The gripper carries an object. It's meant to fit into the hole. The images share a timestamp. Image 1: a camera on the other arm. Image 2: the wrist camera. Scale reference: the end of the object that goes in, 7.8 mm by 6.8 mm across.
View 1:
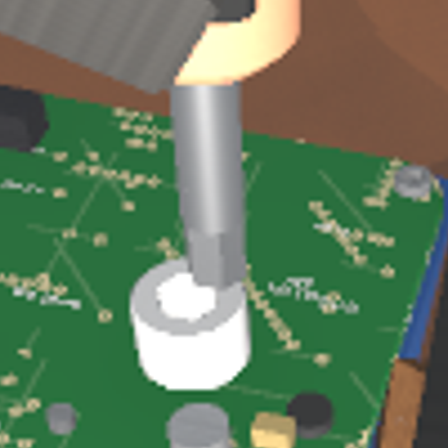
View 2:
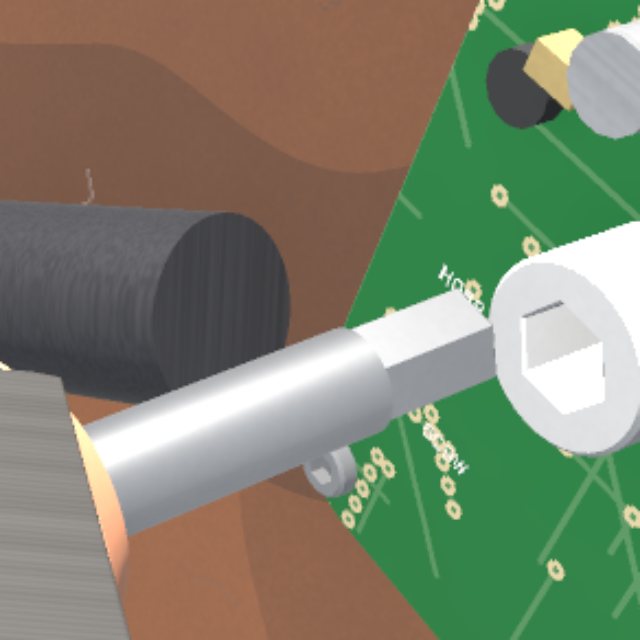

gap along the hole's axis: 5 mm
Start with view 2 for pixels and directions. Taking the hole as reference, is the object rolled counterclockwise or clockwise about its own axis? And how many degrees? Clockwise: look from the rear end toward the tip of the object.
0°
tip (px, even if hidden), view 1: (217, 273)
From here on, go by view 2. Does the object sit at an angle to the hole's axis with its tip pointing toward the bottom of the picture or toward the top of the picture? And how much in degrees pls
up, 1°
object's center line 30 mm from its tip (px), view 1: (203, 76)
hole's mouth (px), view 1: (188, 296)
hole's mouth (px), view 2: (561, 358)
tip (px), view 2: (465, 336)
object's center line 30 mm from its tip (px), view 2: (116, 476)
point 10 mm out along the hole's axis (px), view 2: (456, 397)
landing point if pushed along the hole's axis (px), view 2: (521, 316)
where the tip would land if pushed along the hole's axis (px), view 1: (220, 302)
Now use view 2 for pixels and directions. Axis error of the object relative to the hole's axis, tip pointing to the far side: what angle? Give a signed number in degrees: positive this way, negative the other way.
-3
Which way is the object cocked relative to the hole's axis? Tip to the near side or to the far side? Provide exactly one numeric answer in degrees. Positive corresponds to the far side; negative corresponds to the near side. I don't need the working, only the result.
-3
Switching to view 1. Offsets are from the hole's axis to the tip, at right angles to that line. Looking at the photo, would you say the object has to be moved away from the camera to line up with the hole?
Yes
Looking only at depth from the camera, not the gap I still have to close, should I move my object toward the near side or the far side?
Toward the far side.
